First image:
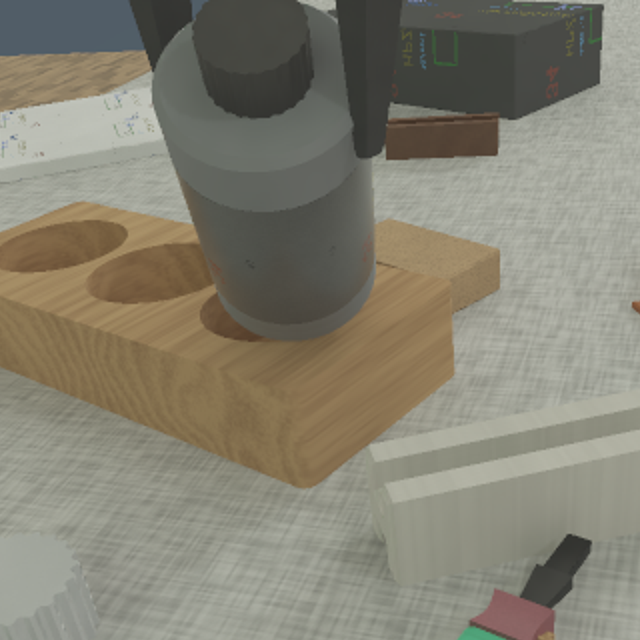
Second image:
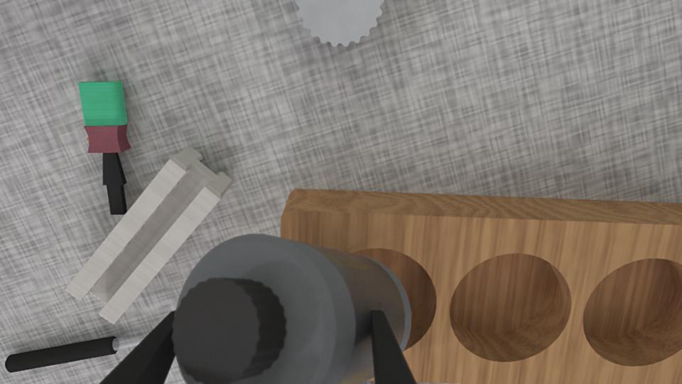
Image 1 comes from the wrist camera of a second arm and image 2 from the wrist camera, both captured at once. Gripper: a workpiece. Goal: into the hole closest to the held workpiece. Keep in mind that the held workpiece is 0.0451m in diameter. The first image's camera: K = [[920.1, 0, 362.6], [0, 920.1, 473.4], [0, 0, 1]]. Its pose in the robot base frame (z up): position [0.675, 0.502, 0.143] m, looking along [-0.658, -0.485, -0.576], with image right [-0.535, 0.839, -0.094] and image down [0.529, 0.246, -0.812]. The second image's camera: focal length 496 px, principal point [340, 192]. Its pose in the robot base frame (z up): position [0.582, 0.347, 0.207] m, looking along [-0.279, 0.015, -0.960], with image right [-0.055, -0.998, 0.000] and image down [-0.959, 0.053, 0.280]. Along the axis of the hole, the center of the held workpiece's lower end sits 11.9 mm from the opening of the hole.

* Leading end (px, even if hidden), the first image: [295, 272]
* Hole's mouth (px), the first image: [281, 303]
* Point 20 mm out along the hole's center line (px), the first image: [271, 237]
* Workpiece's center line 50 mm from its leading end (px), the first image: [273, 154]
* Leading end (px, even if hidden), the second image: [353, 315]
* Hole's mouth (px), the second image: [375, 304]
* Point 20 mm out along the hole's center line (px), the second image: [379, 332]
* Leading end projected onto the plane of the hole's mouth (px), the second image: [352, 300]
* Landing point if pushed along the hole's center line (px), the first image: [301, 311]
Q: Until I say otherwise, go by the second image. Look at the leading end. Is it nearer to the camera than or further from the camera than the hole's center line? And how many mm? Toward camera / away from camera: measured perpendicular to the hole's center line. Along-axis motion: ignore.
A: Nearer, 2.9 mm
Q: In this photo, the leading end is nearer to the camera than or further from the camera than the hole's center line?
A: Nearer
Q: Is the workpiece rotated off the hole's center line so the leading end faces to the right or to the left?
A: Right
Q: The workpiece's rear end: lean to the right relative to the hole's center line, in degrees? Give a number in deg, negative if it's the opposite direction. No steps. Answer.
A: -19
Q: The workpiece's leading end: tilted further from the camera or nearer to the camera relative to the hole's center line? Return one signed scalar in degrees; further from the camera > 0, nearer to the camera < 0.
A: 30
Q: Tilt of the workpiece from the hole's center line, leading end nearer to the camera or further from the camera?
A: Further
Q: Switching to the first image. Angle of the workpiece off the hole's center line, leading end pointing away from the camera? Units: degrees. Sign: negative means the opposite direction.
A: 35
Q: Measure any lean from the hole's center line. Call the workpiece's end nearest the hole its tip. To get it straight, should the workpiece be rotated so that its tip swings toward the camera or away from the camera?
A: Toward the camera
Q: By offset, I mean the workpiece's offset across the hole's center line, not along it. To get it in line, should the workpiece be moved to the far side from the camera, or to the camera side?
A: To the far side from the camera, 7.7 mm.
